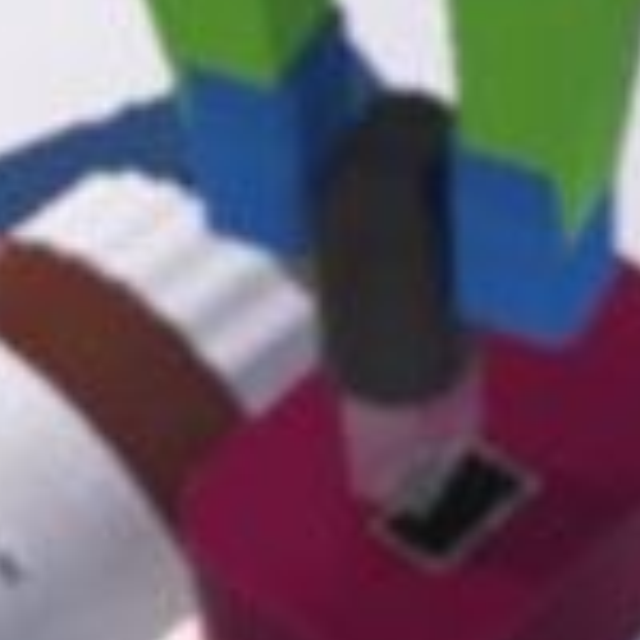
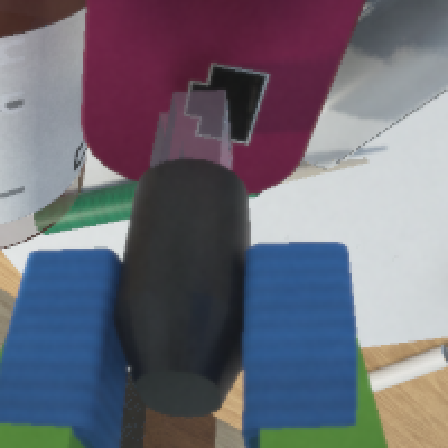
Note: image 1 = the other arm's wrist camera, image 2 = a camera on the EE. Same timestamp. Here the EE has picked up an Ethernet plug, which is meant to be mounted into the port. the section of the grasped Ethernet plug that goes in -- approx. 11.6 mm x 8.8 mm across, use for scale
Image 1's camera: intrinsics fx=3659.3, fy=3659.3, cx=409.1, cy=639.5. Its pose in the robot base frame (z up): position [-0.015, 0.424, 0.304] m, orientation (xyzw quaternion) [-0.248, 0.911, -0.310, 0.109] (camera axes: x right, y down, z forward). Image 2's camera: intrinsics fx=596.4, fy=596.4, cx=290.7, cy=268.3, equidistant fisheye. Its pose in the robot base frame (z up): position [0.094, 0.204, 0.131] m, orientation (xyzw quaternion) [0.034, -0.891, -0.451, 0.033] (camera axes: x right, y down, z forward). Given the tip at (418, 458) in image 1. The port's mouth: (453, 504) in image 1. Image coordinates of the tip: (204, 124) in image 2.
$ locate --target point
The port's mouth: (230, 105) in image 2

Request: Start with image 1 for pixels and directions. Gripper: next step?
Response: Roll the Ethernet plug 16° clockwise, as seen from its back end. Move the Ethernet plug 2.8 mm right and 1.7 mm closer to the camera. Then guide it straight in.

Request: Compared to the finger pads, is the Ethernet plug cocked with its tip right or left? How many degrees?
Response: 0°
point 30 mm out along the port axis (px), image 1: (440, 257)
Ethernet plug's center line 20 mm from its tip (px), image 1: (407, 294)
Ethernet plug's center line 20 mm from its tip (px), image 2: (191, 243)
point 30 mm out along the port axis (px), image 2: (219, 288)
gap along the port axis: 4.2 mm
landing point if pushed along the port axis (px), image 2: (206, 105)
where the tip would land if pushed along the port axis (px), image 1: (420, 490)

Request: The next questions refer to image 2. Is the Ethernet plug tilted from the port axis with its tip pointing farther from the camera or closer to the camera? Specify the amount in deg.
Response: 0°
